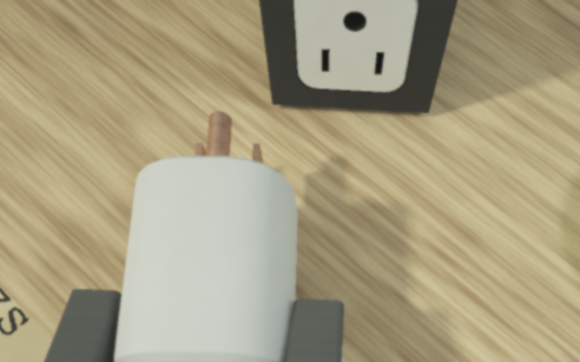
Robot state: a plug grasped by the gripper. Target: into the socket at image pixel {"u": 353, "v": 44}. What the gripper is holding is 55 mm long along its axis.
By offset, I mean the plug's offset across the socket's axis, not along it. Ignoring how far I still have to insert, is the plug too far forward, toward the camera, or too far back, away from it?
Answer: It's too far back.
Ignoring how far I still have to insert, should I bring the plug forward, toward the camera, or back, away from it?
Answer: I should bring it forward.
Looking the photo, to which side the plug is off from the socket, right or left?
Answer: Left
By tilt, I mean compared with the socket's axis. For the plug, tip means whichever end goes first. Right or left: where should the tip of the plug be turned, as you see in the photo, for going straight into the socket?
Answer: right
